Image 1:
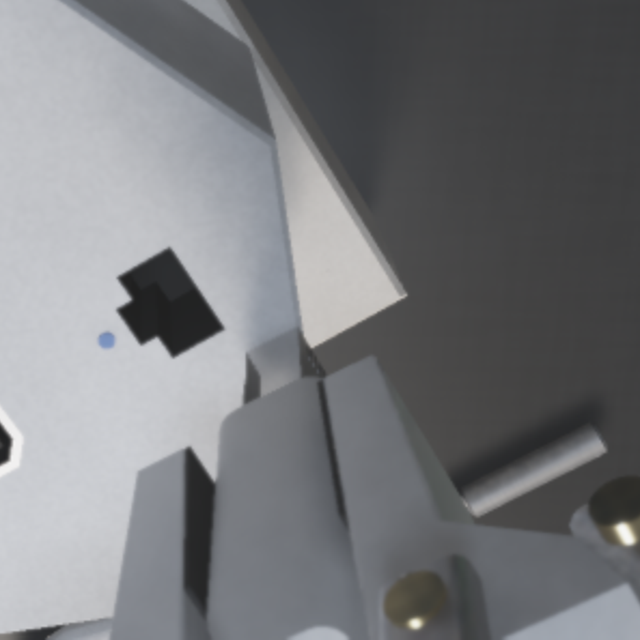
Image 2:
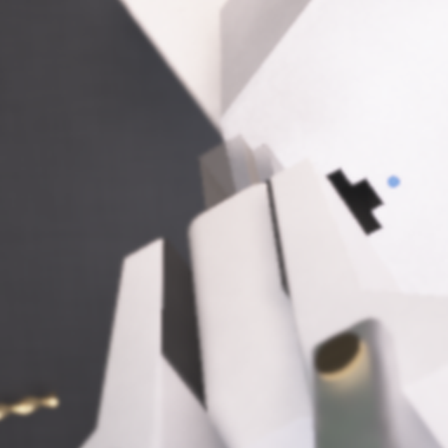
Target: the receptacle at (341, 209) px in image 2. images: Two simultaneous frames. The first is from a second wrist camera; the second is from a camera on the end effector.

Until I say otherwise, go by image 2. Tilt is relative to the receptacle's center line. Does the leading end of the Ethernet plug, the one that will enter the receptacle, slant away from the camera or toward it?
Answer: toward
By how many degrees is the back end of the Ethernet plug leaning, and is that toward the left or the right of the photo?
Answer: 5°, toward the right.
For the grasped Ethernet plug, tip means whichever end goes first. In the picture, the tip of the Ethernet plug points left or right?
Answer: left
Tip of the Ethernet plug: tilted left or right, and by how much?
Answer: Left by 5°
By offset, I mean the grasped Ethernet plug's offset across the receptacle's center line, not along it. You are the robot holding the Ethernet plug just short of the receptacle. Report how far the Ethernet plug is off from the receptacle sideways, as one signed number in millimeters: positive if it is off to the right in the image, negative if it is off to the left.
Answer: -13 mm
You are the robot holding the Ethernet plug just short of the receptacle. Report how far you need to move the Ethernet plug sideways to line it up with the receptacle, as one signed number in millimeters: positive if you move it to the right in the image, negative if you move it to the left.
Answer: +13 mm
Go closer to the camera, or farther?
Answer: Farther.
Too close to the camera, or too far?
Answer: Too close.
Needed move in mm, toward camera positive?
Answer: -9 mm
